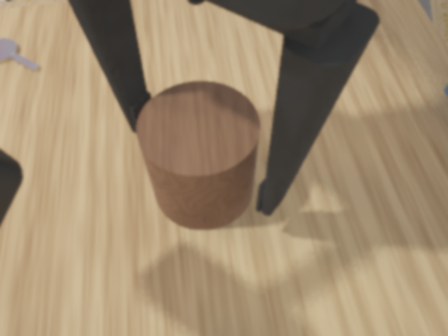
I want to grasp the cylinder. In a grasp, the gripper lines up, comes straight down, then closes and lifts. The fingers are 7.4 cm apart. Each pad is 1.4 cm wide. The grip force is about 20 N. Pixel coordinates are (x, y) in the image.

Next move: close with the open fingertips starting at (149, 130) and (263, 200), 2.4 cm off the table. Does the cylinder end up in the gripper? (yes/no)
yes
